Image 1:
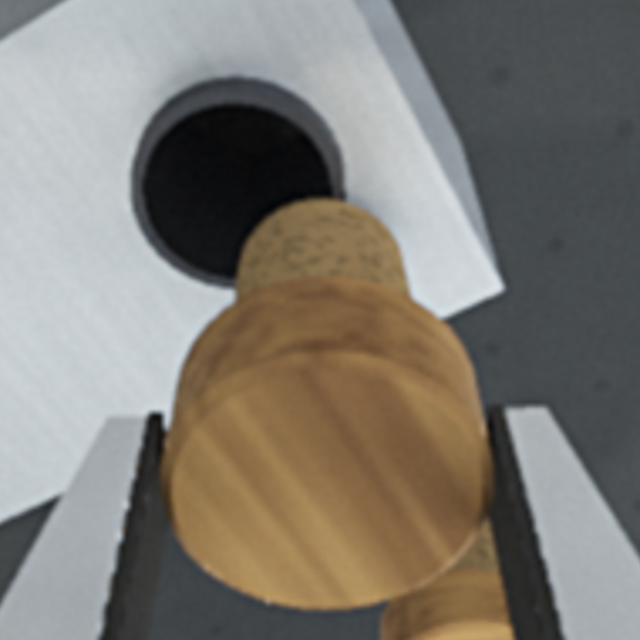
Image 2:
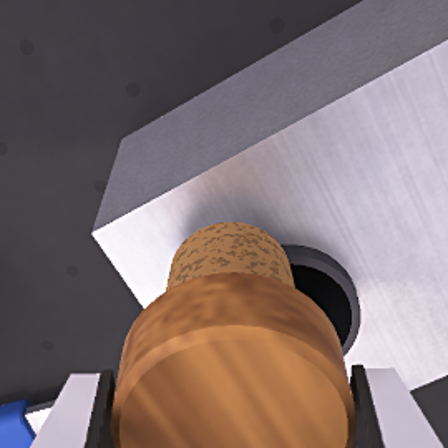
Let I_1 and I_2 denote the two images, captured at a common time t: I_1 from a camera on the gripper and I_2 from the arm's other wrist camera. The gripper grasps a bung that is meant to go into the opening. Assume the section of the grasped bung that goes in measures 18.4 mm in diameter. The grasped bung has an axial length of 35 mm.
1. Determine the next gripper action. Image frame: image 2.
Shift the bung 7.7 mm right and 9.0 mm away from the camera. Then guide it straight in.
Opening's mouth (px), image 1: (237, 195)
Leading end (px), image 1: (322, 275)
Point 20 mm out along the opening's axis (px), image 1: (225, 296)
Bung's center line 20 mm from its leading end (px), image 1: (324, 386)
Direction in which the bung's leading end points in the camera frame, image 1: [0.00, -0.58, 0.81]
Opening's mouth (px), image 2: (287, 322)
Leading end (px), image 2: (230, 278)
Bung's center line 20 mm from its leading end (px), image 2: (231, 355)
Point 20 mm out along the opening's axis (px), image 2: (298, 402)
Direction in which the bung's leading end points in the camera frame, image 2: [0.01, -0.56, 0.83]
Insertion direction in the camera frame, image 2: [0.01, -0.56, 0.83]
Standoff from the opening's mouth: 1.6 mm
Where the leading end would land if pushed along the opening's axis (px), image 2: (230, 272)
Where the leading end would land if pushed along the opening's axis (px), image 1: (322, 268)
